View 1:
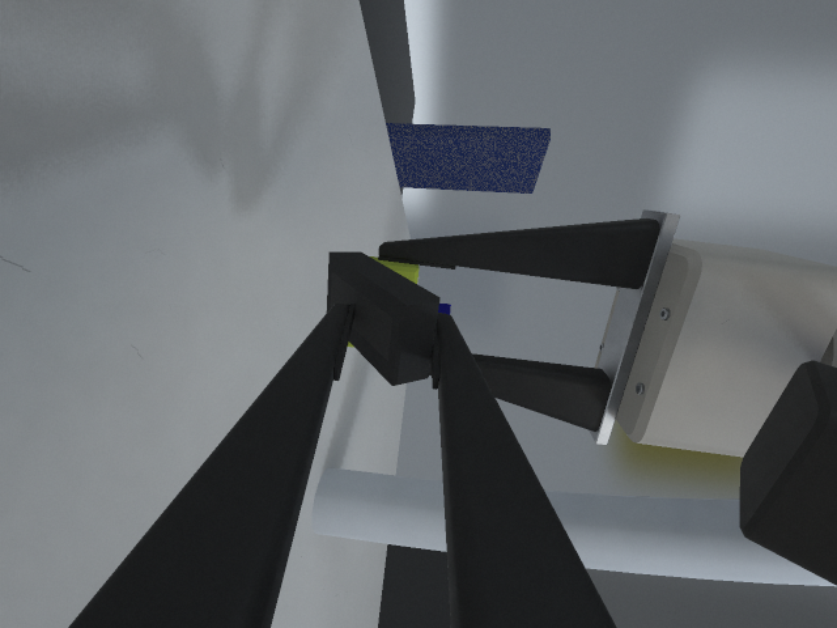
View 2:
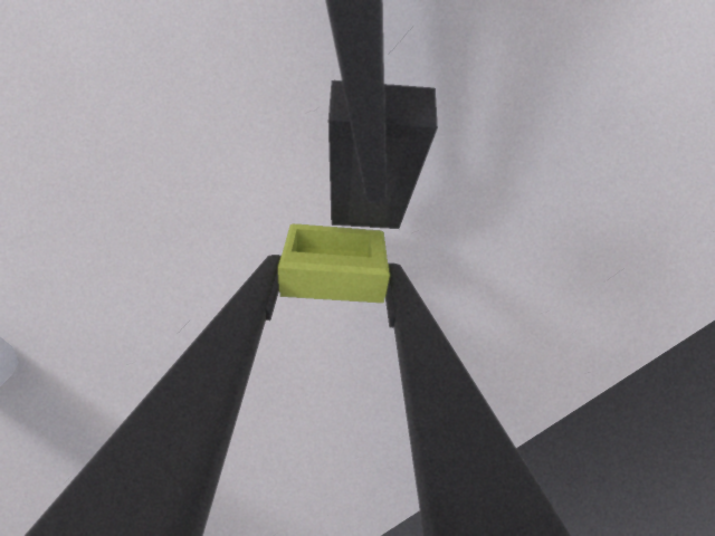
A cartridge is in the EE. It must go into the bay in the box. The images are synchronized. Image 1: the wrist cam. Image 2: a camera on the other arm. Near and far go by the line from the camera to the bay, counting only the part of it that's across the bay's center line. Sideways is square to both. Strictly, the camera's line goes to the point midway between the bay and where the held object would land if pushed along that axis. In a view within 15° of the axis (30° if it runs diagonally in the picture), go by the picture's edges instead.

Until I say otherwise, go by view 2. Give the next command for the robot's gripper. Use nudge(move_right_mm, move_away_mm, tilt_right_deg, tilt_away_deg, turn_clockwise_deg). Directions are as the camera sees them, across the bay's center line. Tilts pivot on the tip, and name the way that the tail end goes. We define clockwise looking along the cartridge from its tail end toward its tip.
nudge(-12.1, -16.4, 0, 31, 0)
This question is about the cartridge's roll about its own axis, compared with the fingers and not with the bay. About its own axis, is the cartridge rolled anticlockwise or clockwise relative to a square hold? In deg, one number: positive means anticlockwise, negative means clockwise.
-1
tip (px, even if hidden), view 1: (342, 284)
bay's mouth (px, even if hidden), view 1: (378, 312)
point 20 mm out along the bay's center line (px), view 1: (375, 329)
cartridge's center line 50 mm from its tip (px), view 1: (401, 331)
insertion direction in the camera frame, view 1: [-0.03, -0.33, 0.94]
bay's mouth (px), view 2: (332, 242)
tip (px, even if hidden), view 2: (365, 213)
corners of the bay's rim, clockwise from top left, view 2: (296, 229), (370, 234), (371, 257), (291, 251)
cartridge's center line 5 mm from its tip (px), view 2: (366, 207)
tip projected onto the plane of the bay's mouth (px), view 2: (364, 224)
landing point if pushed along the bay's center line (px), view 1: (344, 281)
